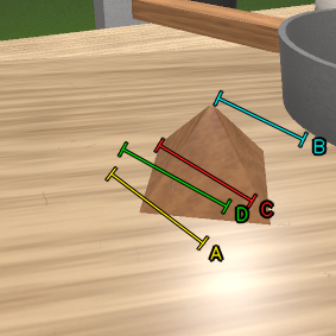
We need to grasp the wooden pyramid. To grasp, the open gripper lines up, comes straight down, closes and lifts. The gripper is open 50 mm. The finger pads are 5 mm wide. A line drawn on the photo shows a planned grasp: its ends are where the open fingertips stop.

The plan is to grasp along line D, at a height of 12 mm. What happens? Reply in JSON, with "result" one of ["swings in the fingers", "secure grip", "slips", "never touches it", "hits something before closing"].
{"result": "slips"}
